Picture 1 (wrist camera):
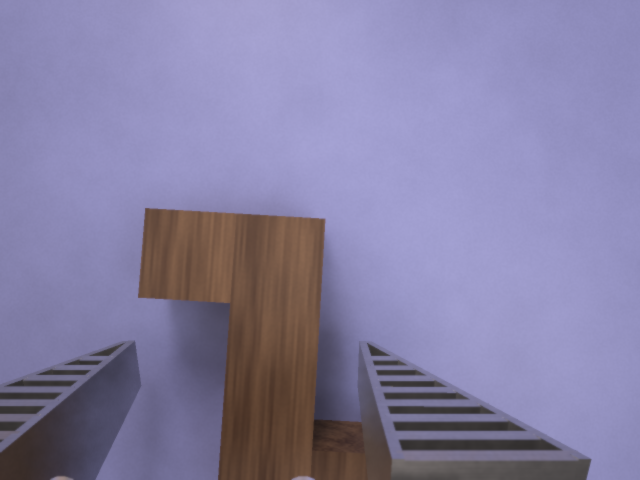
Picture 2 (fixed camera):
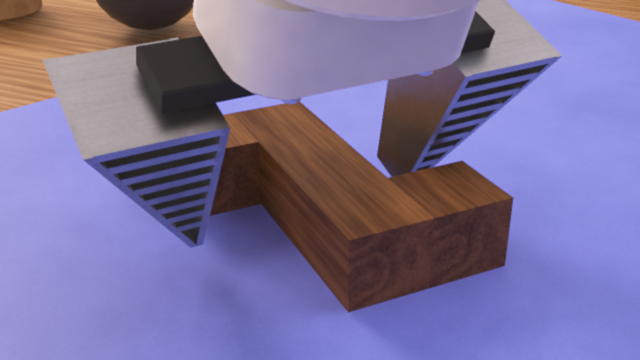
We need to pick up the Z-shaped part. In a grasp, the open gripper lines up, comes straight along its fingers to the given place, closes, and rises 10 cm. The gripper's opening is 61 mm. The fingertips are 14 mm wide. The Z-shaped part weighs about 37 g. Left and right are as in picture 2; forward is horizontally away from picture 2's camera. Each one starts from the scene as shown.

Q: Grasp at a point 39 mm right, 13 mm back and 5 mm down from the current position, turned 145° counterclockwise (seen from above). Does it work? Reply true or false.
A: false

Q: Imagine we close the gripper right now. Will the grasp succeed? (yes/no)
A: yes

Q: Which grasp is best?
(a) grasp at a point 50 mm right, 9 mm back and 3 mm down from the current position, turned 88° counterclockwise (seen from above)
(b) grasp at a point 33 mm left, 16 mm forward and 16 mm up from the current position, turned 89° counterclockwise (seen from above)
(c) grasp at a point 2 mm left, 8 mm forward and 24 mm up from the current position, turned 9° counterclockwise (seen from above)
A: (a)

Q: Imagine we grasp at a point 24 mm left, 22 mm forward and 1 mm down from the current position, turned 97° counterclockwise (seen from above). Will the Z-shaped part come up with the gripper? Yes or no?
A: No

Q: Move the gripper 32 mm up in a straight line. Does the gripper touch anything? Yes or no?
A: No
